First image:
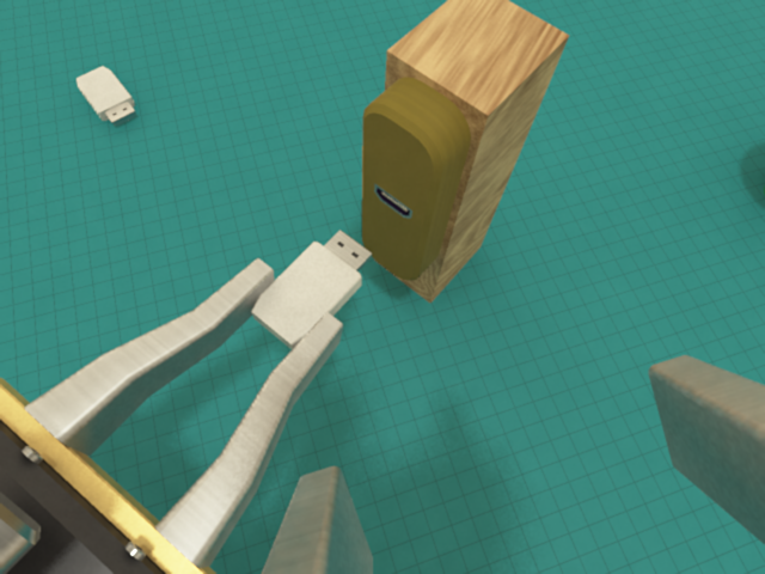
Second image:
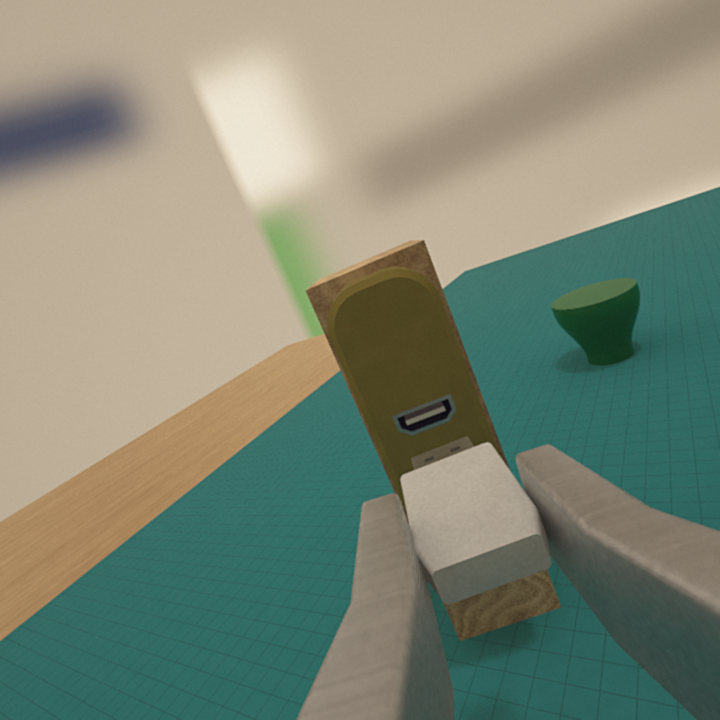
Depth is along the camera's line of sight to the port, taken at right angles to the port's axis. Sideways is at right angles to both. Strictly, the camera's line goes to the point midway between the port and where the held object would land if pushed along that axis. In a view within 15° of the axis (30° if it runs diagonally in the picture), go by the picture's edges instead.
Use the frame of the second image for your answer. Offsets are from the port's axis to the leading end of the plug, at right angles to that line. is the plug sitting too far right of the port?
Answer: yes
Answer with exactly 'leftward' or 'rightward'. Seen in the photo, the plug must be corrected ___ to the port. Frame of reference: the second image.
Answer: leftward
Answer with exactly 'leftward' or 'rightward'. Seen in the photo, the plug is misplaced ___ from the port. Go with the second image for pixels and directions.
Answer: rightward
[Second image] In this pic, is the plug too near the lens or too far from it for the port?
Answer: Too far
